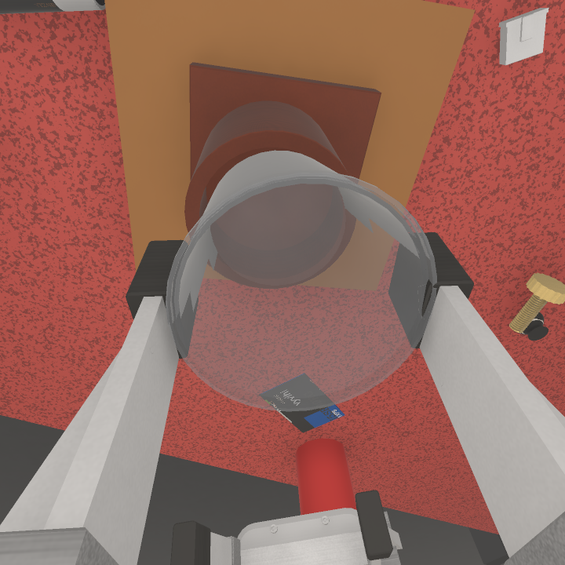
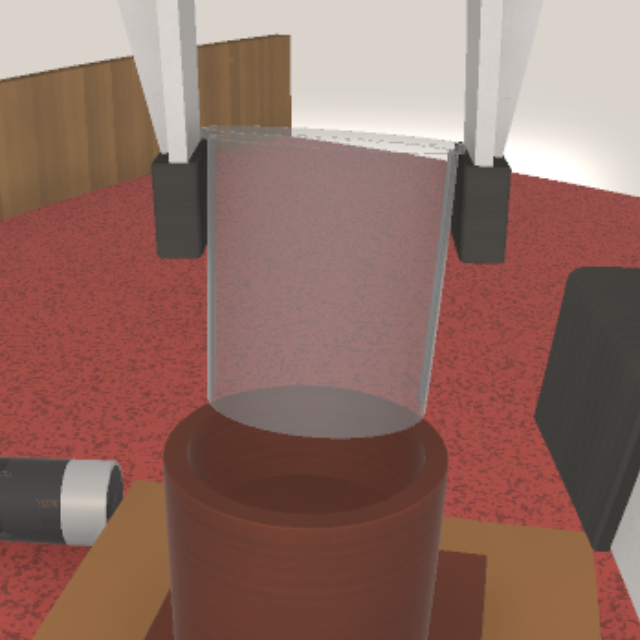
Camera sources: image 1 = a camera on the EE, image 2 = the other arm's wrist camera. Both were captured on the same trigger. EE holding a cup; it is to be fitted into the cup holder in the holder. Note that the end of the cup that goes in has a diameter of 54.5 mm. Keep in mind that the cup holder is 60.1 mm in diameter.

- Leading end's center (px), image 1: (278, 224)
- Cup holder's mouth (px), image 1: (272, 220)
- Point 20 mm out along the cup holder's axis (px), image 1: (274, 244)
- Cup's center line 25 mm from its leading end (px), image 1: (285, 247)
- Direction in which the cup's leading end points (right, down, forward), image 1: [-0.10, -0.45, 0.89]
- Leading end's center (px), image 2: (316, 400)
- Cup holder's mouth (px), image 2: (306, 447)
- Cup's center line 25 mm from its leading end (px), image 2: (323, 301)
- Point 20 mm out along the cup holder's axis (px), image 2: (307, 375)
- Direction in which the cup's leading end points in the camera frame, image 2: [-0.04, 0.95, 0.30]
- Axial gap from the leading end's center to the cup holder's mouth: 0.011 m
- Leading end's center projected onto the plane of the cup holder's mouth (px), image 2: (315, 440)
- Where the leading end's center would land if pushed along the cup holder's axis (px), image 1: (277, 211)

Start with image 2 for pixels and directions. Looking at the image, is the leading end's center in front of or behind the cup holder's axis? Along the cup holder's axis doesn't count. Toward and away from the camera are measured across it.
Behind

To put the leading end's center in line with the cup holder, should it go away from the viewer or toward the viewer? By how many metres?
0.004 m toward

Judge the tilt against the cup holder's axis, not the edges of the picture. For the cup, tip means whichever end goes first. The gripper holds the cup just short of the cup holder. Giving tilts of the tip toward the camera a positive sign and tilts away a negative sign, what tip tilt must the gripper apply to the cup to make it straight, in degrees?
-9.1°

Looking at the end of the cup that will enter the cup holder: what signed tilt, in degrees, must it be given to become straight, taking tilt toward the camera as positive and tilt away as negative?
-9.1°

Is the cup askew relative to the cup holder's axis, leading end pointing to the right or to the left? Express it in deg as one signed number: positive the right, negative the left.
-2.7

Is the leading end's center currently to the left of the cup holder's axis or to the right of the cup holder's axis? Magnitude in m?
0.002 m right

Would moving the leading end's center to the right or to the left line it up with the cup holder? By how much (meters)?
0.002 m left

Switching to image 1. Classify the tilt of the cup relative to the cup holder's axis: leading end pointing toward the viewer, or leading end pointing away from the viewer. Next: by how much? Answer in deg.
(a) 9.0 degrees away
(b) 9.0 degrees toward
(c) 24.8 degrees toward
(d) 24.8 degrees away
a
